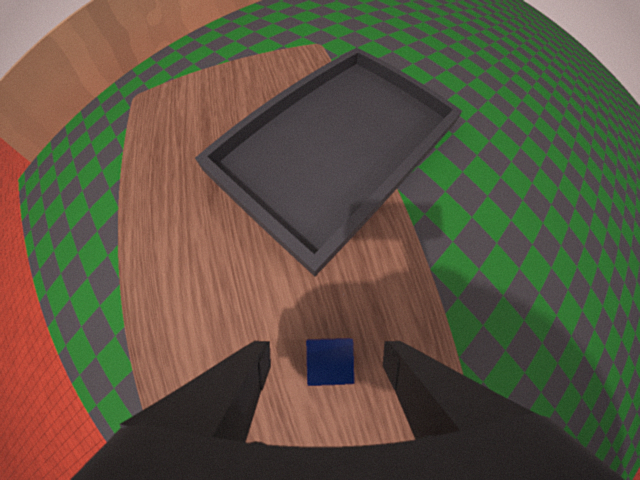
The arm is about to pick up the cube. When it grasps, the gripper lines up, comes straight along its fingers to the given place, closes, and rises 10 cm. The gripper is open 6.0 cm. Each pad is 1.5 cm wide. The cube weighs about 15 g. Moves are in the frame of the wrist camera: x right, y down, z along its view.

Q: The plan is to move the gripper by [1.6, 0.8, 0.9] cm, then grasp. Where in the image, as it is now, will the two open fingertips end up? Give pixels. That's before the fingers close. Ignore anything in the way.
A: [301, 361] and [405, 358]

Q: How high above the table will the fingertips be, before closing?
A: 1.8 cm

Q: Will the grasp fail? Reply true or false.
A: false

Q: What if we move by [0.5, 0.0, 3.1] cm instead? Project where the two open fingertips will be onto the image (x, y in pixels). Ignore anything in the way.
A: [286, 335] and [381, 334]

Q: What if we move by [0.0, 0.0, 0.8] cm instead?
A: [272, 348] and [380, 348]

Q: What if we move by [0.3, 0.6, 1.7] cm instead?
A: [280, 352] and [381, 352]

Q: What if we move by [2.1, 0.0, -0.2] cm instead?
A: [310, 356] and [421, 351]
